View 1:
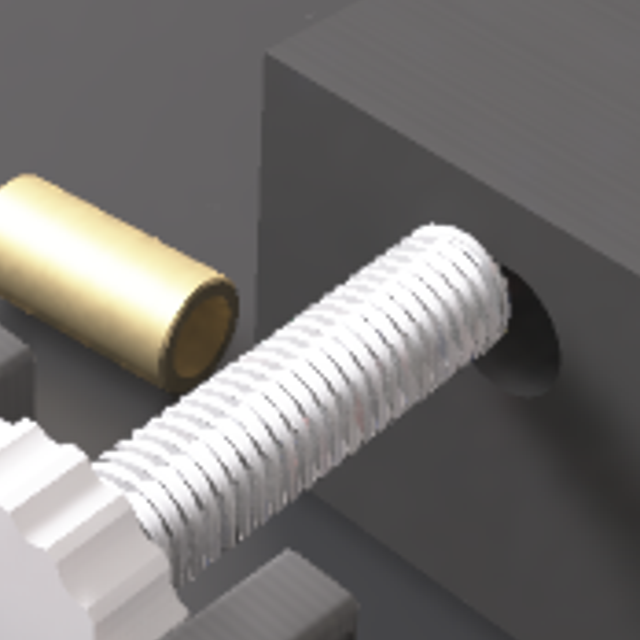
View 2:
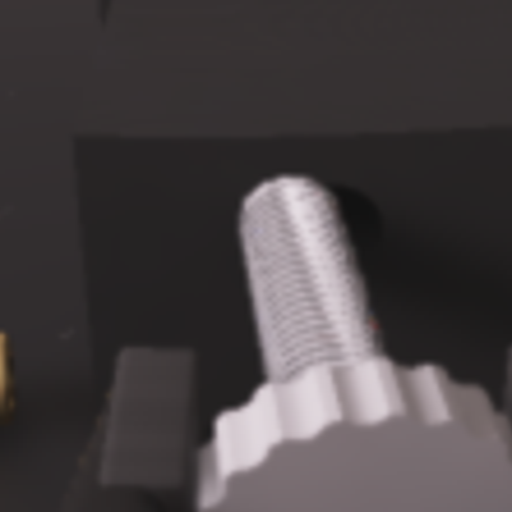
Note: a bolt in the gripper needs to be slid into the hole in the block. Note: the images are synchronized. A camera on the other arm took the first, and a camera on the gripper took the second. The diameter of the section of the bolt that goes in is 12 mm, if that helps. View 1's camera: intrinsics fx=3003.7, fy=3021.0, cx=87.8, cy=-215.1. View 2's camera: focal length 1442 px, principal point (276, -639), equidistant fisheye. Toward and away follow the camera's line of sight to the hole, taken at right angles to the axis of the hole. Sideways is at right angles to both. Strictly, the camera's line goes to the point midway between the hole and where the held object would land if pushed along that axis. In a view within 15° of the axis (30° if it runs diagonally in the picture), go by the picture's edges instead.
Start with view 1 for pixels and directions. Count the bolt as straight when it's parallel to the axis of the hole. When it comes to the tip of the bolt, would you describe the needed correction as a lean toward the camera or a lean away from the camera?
Toward
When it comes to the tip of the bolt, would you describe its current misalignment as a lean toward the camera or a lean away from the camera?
Away
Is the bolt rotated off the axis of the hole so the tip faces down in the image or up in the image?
up
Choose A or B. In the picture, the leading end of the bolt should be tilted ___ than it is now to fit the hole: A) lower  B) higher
A
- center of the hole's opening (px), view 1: (502, 327)
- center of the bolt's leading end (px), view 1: (458, 284)
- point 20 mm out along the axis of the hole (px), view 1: (342, 432)
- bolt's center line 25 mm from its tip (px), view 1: (278, 419)
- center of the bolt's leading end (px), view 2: (290, 216)
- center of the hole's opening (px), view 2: (328, 228)
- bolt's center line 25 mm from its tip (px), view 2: (316, 326)
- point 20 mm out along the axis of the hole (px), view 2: (334, 320)
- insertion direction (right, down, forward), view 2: [0.00, 0.04, 1.00]
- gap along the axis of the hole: 1 mm
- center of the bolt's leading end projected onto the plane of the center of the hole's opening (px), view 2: (289, 213)
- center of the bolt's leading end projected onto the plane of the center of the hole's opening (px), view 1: (464, 281)
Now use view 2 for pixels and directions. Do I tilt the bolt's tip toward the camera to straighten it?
Yes.
